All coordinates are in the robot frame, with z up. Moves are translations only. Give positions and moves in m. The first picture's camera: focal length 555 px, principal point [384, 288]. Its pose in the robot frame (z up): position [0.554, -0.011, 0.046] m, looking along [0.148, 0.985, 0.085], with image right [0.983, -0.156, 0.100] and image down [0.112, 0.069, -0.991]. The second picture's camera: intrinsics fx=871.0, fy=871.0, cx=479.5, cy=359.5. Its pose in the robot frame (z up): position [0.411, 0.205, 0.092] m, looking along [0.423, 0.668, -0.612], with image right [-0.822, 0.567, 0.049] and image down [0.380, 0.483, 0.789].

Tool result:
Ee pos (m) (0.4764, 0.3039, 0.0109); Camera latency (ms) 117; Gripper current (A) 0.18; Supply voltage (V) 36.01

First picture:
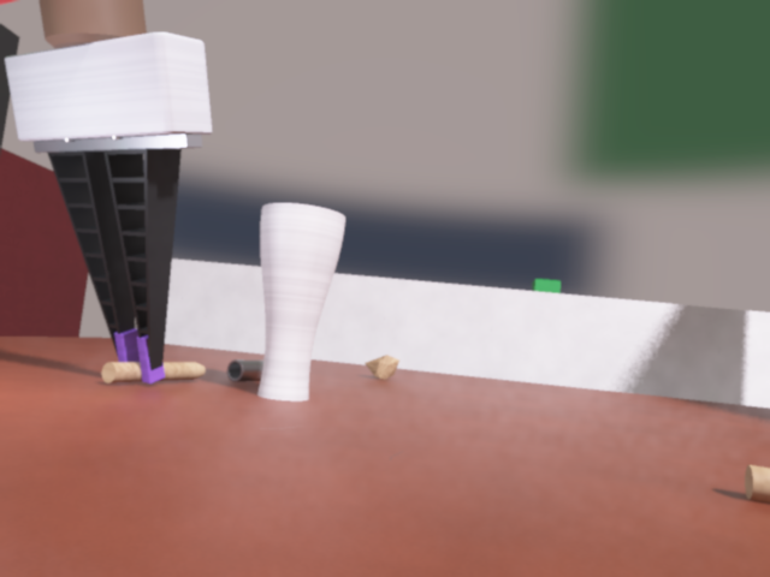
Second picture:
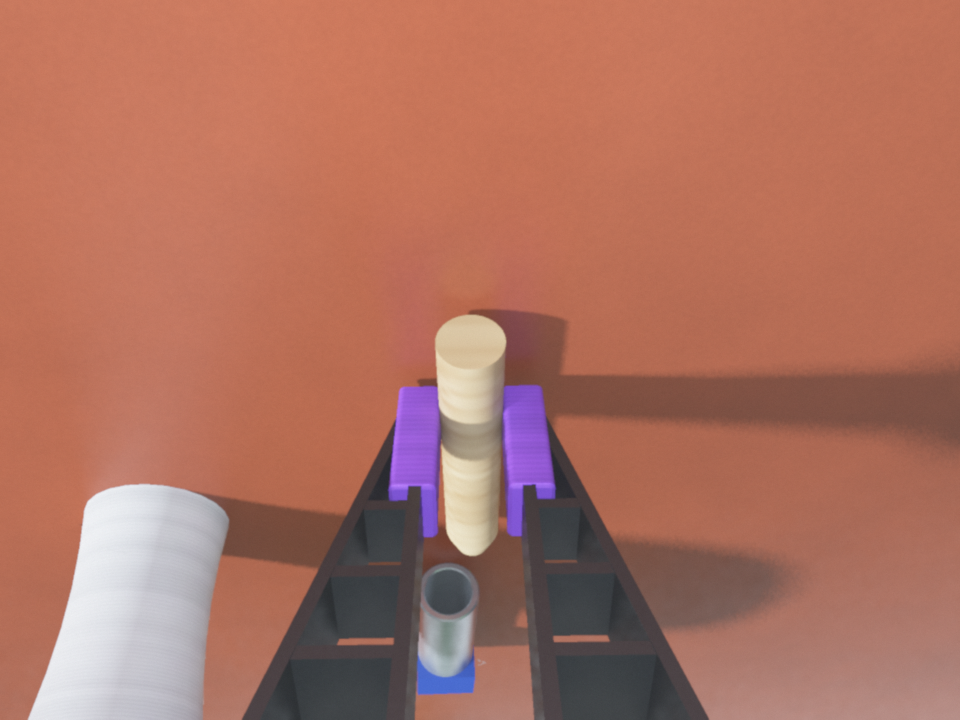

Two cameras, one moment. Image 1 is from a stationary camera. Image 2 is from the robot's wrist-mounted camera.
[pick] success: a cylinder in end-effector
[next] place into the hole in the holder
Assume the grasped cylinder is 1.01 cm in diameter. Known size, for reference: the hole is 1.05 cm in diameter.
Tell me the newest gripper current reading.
0.18 A
